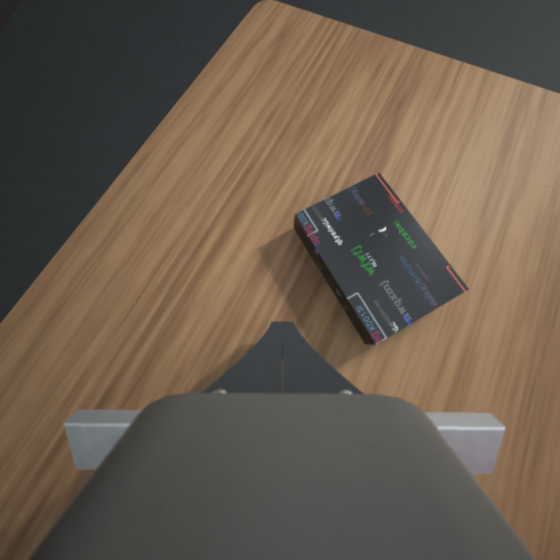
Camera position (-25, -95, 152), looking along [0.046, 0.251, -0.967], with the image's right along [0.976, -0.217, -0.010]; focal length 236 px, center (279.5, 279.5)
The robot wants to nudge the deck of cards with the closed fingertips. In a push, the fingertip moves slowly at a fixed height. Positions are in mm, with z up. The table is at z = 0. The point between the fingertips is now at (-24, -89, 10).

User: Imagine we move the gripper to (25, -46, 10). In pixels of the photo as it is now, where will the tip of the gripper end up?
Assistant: (341, 249)

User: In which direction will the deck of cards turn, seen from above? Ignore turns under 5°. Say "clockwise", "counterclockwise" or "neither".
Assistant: clockwise

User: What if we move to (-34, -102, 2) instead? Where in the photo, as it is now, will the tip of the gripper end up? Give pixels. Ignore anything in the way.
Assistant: (270, 357)
